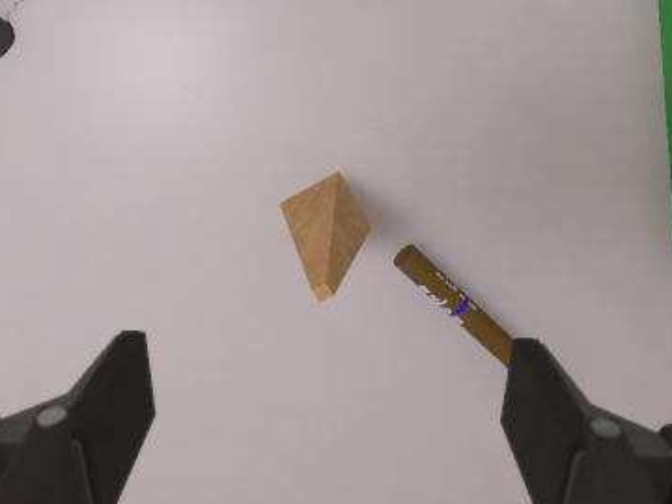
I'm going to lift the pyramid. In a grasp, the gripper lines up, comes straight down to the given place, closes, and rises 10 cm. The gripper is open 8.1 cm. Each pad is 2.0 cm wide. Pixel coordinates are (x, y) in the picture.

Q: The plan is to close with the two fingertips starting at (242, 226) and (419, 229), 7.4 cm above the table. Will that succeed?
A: No
